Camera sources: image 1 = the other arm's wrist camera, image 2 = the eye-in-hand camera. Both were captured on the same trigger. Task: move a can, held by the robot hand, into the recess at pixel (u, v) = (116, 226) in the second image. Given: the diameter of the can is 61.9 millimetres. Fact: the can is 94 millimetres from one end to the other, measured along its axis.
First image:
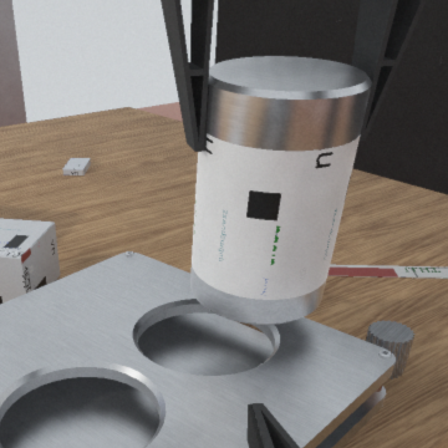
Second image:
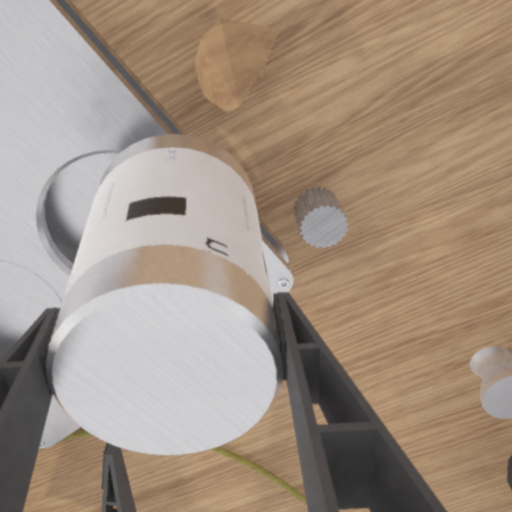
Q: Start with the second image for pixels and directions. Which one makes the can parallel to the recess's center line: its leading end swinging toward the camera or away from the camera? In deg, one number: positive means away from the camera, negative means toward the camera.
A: 4
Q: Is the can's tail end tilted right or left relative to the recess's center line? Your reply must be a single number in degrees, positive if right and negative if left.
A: 1
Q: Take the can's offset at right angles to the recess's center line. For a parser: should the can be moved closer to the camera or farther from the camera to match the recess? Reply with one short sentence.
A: It should be moved farther from the camera.
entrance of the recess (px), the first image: (205, 333)
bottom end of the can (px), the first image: (255, 290)
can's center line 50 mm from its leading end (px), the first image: (269, 188)
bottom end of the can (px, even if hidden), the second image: (175, 206)
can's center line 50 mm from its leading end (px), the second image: (170, 282)
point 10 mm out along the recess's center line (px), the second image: (112, 237)
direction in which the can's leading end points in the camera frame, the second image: [0.01, -0.56, 0.83]
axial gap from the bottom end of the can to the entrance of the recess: 12.6 mm
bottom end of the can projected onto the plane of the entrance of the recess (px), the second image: (176, 193)
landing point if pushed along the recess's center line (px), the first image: (252, 313)
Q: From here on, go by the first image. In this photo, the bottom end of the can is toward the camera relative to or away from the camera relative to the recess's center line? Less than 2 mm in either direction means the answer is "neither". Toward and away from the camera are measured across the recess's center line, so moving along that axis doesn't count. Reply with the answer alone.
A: away
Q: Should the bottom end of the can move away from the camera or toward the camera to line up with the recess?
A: toward
